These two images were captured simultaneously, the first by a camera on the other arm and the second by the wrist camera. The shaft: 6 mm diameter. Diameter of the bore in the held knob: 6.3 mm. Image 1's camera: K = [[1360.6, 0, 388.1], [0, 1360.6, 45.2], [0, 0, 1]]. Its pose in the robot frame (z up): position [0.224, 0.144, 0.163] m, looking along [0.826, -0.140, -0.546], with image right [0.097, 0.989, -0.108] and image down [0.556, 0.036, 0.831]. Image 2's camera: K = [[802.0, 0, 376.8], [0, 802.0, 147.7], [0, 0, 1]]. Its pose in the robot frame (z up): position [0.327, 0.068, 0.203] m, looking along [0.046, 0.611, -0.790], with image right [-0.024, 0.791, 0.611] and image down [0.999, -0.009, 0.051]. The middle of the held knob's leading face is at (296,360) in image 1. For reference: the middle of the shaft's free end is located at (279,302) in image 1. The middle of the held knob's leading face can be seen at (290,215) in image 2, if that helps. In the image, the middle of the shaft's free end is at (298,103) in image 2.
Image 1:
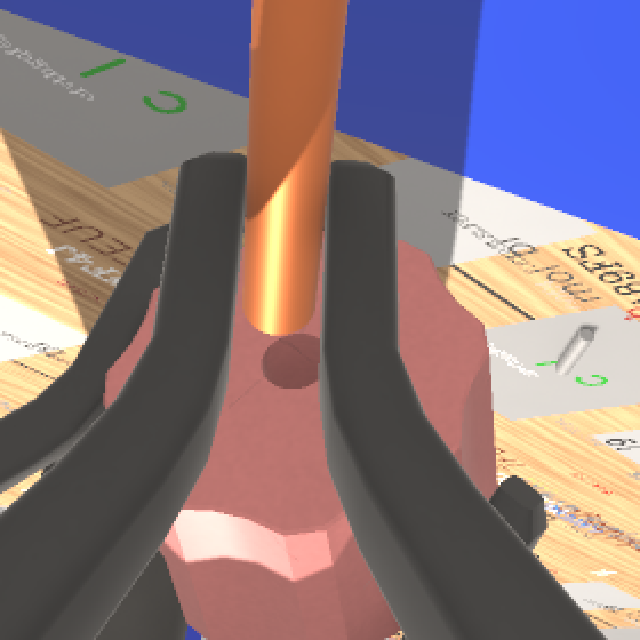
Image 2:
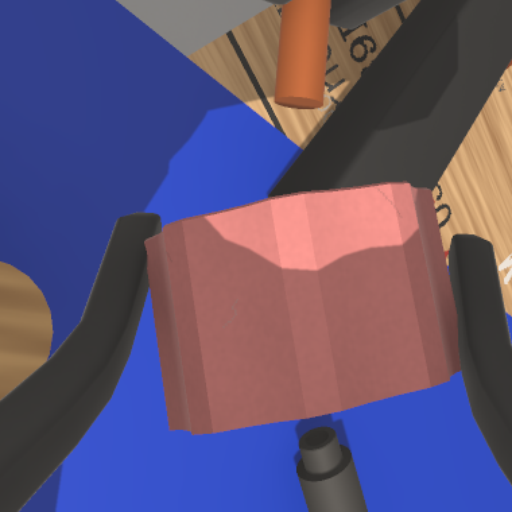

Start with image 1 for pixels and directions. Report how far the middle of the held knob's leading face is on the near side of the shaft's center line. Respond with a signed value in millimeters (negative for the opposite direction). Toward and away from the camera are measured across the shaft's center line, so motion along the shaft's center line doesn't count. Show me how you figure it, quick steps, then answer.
Image 1: leading end at (296,360), shaft at (279,302)
Image 2: leading end at (290,215), shaft at (298,103)
Let g be the gap along the axis, d the offset away from image 1's camera, and s the offset to the right in image 1
s ≈ 1.9 mm
In image 1 it looks 5.0 mm out along the axis: 0.53 g - 0.85 d + 0.01 s = 5.0
In image 2 it looks 13.7 mm out along the axis: 0.97 g + 0.19 d + 0.14 s = 13.7
Solving: g = 13.4 mm, d = 2.5 mm
Answer: -2.5
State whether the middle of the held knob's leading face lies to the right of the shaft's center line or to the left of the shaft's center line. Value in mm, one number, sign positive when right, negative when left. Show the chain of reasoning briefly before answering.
Leading end at (296,360), shaft at (279,302)
Gap along the axis ≈ 13.4 mm
Pushed straight on, it lands at (303,280)
Its miss has a component of 22.4 px right
Scale that way ≈ 12.12 px/mm
Offset = 22.4 / 12.12 = 1.8 mm
Answer: 1.8
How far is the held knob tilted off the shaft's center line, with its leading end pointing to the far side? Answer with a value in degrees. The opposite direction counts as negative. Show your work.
Leading end at (296,360)
20 mm back along its center line: (321,490)
If it were straight, that would be at (286,460)
The difference has a component of 31.0 px to the near side
At about 9.48 px/mm, that's 31.0 / 9.48 = 3.3 mm
Its rear end leans asin(3.3 / 20) = 9° that way, so its leading end points to the far side
Answer: 9
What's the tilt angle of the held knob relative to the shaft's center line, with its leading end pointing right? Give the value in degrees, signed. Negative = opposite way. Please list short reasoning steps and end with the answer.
Leading end at (296,360)
20 mm back along its center line: (321,490)
If it were straight, that would be at (286,460)
The difference has a component of 36.6 px right
At about 9.97 px/mm, that's 36.6 / 9.97 = 3.7 mm
Its rear end leans asin(3.7 / 20) = 11° that way, so its leading end points left
Answer: -11
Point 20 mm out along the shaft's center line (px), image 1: (271,418)
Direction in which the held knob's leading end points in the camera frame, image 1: [-0.09, -0.79, -0.61]
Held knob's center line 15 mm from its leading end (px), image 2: (311,338)
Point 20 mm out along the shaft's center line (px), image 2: (285,268)
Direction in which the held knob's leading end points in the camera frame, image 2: [-0.19, -0.96, 0.18]
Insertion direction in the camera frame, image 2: [0.06, -0.98, 0.19]
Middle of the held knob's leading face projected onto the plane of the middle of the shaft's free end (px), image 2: (298,108)
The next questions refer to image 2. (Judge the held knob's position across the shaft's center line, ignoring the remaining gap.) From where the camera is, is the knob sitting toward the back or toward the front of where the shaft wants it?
back
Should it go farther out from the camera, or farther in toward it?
Farther in toward the camera, 3.0 mm.
